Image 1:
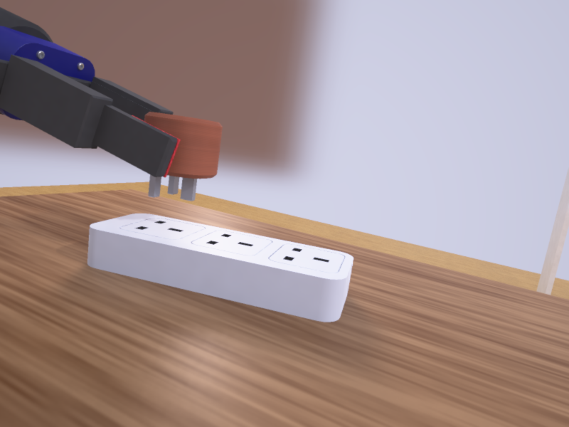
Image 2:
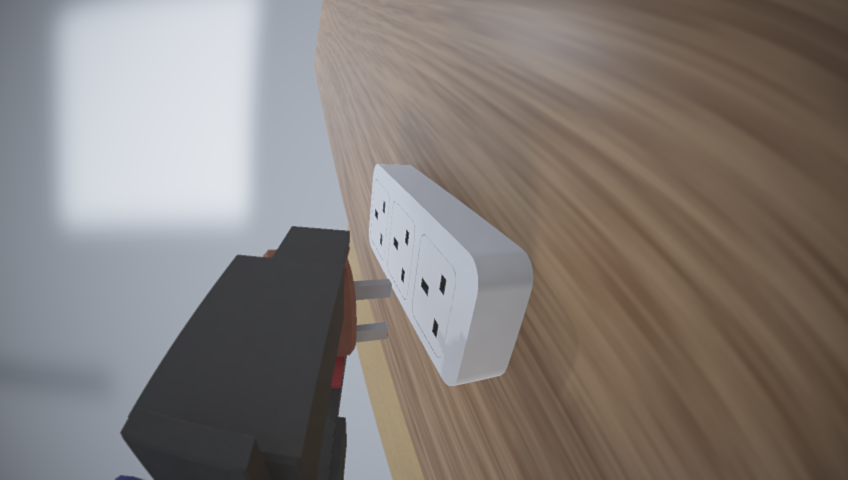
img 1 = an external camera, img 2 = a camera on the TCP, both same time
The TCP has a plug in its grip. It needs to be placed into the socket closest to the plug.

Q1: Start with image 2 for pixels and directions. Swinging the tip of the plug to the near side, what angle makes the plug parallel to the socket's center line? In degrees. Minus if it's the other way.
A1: 0

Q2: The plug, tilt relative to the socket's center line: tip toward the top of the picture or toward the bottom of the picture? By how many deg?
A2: up, 1°

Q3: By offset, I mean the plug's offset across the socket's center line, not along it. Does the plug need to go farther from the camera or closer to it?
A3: Closer to the camera, by 5.6 mm.

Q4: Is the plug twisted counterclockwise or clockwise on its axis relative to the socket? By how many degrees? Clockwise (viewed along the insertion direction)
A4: clockwise, 2°
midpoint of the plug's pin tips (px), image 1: [176, 197]
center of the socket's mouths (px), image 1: [164, 227]
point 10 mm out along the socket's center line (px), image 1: [166, 212]
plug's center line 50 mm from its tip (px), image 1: [185, 117]
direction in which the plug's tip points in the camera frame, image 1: [-0.14, 0.98, 0.16]
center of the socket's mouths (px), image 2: [430, 295]
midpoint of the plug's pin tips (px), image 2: [383, 297]
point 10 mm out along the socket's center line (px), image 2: [409, 297]
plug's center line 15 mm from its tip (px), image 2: [348, 300]
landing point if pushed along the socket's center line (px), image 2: [425, 293]
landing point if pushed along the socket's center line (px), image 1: [173, 228]

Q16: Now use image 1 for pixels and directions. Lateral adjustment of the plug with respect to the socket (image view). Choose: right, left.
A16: Left

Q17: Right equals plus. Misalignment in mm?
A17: 5.6 mm
